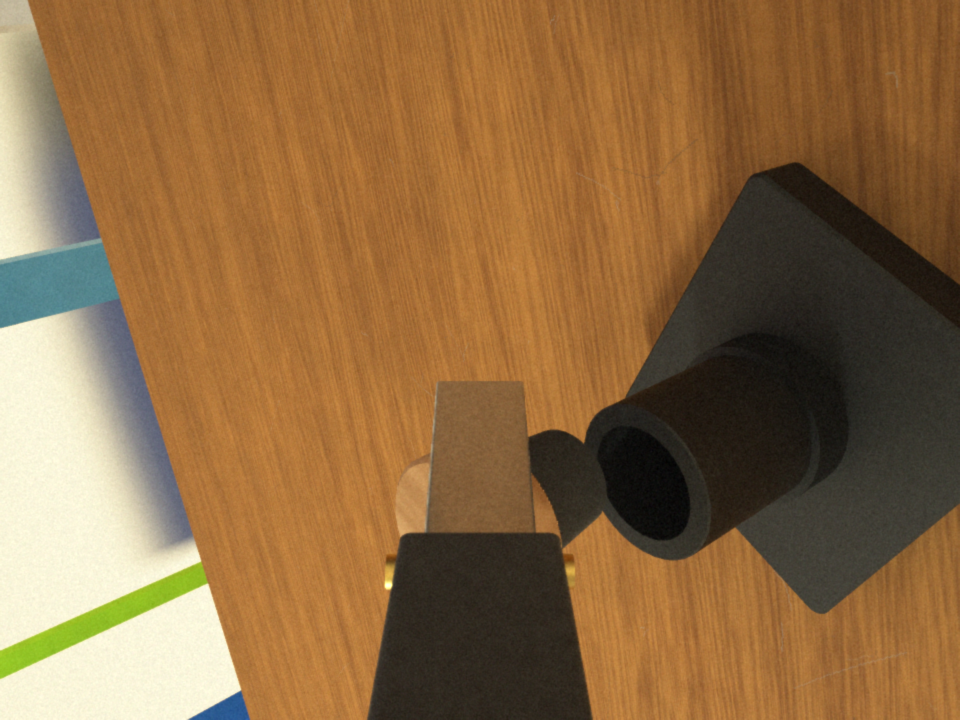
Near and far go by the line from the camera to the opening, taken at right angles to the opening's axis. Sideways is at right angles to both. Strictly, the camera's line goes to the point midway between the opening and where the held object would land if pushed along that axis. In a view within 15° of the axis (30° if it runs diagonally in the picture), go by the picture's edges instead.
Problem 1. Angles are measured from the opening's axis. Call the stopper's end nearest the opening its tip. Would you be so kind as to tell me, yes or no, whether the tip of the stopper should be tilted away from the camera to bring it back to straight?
No
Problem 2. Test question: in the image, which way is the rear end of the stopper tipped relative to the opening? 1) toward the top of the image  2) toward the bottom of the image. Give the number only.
2
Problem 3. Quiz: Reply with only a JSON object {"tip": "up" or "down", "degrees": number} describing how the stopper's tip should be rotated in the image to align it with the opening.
{"tip": "down", "degrees": 3}
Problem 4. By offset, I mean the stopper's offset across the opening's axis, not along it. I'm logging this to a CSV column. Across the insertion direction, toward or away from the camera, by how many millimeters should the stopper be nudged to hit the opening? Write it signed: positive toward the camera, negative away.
12.7
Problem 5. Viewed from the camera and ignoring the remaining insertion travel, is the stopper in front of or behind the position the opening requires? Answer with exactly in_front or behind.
behind
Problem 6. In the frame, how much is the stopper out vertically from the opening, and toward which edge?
8.8 mm, toward the top edge
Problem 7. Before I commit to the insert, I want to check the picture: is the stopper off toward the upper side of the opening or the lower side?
It's off toward the upper side in the picture.
